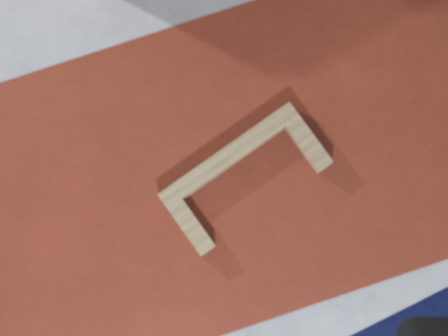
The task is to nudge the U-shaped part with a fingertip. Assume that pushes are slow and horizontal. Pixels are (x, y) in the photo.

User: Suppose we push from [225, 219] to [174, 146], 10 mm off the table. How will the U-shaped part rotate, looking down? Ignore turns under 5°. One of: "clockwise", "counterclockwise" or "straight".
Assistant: clockwise
